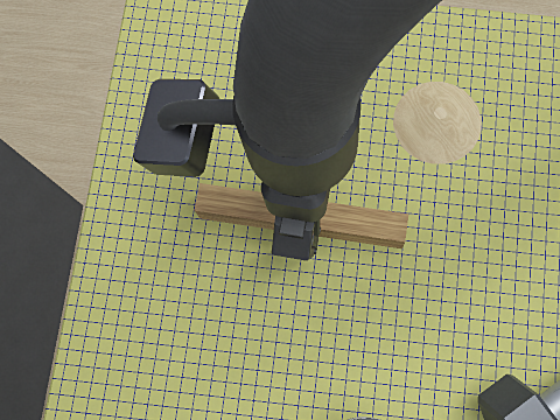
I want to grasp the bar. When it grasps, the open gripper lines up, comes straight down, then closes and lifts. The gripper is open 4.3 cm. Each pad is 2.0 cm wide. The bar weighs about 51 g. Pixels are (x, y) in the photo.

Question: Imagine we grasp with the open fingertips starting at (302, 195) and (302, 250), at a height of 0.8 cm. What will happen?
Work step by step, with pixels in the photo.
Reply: Way in: clear.
The fingers overlap it by 1.7 cm from their tips.
Width at the pads: 2.4 cm
Once gripped, the pads press on it about 10° from head-on.
Weight: about 51 g
Center of mass: (302, 216), 0.0 cm horizontally from the middle of where it's gripped
The pads can hold that.
Answer: It's held firmly, and lifts cleanly.
